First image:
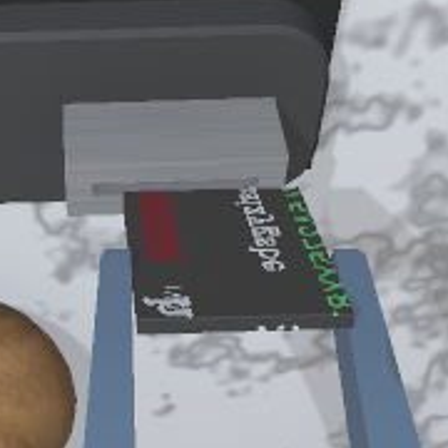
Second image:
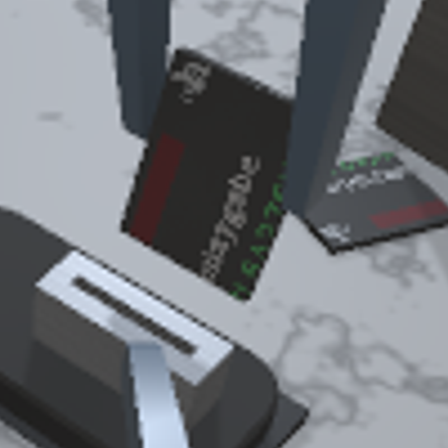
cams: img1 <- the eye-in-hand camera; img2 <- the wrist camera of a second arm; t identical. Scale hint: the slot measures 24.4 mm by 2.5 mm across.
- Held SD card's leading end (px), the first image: (210, 195)
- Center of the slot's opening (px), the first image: (175, 187)
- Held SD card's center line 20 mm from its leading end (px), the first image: (230, 269)
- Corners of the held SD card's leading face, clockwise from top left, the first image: (122, 190), (298, 186), (296, 200), (122, 204)
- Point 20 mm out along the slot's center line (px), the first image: (188, 288)
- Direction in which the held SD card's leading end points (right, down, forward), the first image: [-0.03, -0.51, 0.86]
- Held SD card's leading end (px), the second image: (182, 264)
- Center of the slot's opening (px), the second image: (132, 314)
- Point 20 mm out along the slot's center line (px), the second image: (145, 228)
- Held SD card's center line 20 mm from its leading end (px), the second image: (222, 154)
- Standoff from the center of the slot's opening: 9 mm
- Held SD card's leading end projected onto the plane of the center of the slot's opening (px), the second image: (175, 302)
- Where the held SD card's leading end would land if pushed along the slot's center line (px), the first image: (203, 151)

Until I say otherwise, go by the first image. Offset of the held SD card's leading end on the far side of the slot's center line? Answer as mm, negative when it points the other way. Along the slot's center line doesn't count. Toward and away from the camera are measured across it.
-6

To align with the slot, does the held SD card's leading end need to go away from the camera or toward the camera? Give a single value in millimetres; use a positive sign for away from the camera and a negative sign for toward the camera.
+6

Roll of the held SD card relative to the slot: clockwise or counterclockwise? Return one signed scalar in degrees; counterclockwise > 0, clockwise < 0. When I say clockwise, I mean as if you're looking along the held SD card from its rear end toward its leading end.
-1

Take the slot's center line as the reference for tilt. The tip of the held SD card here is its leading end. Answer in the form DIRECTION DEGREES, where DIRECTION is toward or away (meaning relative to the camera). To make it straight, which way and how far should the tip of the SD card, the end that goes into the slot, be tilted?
toward 16

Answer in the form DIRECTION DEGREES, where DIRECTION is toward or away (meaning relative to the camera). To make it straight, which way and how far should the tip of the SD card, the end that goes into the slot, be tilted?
toward 16

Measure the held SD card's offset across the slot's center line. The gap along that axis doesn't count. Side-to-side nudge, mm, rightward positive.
-5 mm

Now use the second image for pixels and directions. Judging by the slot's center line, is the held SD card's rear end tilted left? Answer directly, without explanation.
No

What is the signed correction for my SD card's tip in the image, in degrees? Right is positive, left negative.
8°

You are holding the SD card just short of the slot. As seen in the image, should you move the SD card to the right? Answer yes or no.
No

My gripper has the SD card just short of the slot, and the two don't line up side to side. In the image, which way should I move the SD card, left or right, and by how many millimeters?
Left, 6 mm
